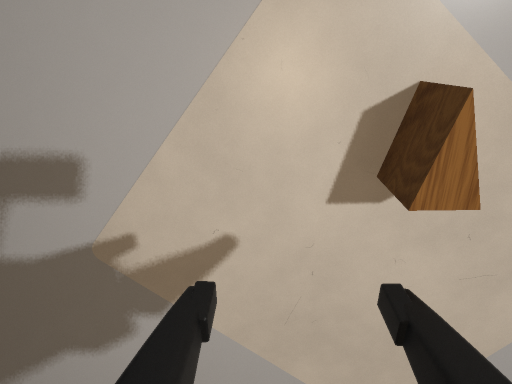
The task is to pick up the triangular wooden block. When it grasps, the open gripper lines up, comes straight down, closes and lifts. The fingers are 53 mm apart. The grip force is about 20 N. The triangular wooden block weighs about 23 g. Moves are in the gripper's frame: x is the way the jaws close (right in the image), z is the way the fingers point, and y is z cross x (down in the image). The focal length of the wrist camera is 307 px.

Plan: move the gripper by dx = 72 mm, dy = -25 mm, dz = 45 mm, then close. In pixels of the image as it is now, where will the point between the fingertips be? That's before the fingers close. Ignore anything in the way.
[460, 173]

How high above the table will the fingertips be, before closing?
48 mm

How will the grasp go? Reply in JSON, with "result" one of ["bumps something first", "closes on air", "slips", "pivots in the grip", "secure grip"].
{"result": "closes on air"}

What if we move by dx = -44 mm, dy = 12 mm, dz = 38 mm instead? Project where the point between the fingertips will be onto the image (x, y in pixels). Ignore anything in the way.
[192, 255]

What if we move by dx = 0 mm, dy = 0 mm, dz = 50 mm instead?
[287, 220]

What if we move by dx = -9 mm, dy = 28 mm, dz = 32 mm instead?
[268, 292]

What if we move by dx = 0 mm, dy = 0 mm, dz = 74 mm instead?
[284, 199]
